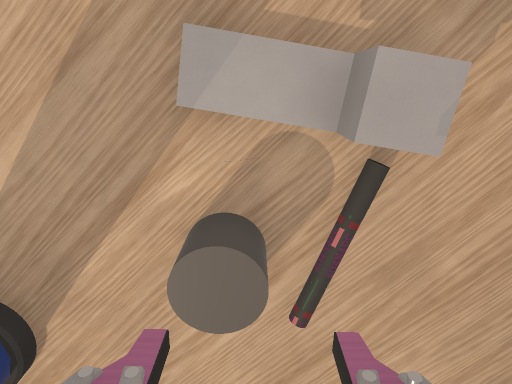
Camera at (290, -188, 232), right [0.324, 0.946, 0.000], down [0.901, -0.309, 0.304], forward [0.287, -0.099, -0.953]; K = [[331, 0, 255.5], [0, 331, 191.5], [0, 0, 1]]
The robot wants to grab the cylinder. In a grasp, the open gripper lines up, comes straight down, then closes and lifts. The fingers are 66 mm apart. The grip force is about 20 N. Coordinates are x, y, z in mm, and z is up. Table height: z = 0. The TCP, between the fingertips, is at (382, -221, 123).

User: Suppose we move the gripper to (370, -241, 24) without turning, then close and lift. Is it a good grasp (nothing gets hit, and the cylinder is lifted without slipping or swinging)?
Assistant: No

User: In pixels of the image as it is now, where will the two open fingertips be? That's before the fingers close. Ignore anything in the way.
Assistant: (172, 228) and (268, 229)

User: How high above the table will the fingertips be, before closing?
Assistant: 24 mm
